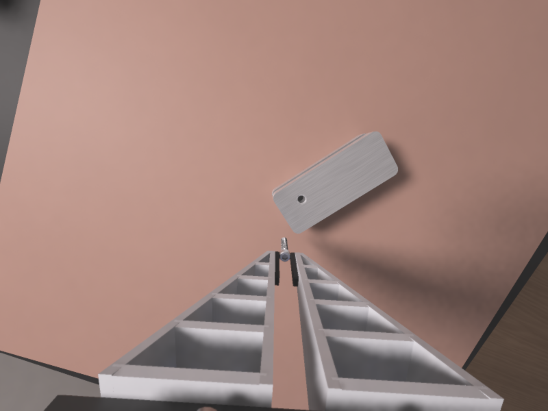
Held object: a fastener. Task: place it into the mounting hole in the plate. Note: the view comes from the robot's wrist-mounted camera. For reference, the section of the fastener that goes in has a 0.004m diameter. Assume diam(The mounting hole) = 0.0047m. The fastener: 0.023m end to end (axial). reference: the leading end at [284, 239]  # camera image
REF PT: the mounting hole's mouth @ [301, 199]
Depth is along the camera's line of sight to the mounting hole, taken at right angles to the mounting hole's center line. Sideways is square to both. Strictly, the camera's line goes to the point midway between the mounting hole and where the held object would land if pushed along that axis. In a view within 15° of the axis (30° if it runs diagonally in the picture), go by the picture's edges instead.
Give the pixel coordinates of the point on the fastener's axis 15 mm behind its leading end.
[284, 250]
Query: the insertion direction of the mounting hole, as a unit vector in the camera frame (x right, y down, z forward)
[-0.05, -0.20, 0.98]
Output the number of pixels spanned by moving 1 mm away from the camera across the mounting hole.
1.6
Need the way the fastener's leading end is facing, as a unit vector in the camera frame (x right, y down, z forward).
[0.02, -0.26, 0.97]
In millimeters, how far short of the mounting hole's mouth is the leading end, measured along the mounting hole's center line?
Hard to tell from nearly end-on: about 0 to 16 mm. A look from the side would help.
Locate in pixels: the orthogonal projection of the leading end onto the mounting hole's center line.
[302, 200]
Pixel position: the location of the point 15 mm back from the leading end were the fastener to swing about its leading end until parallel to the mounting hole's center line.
[286, 248]
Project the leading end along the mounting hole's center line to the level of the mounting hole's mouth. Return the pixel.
[283, 238]
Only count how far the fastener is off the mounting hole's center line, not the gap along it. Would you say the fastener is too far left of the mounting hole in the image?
Yes
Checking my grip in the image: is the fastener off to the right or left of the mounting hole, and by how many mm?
Left, 20.8 mm
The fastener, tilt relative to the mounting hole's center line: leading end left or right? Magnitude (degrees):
5° right
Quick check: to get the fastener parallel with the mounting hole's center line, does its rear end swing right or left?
Right
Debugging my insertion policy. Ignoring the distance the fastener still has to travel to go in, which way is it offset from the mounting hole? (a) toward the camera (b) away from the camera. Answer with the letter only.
b
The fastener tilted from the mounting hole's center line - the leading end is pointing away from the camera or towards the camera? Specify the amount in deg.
2° towards
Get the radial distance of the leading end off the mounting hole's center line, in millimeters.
27.7
